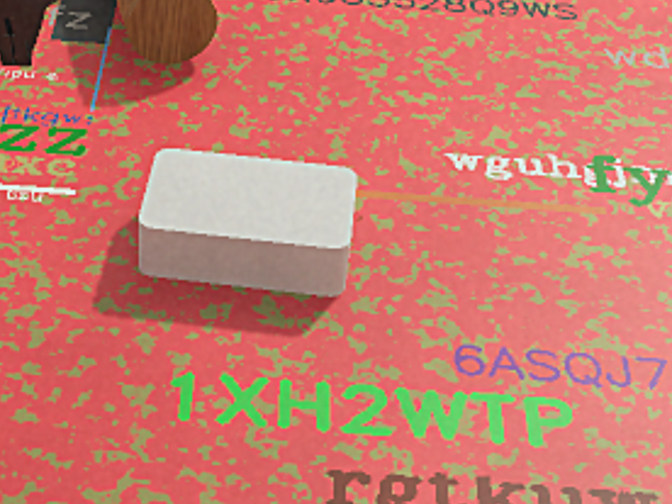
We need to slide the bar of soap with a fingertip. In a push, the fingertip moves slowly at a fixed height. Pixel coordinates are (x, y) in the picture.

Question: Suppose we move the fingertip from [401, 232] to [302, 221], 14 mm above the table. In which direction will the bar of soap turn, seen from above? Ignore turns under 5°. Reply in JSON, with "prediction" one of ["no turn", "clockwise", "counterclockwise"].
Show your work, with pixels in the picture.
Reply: In the picture, it goes mostly left.
The center of mass is at [248, 220]. Projected to the push's height, it's at [248, 215].
The push's line passes through the center of mass.
Pushing left, through the center of mass, slides it with almost no turn.
Answer: {"prediction": "no turn"}
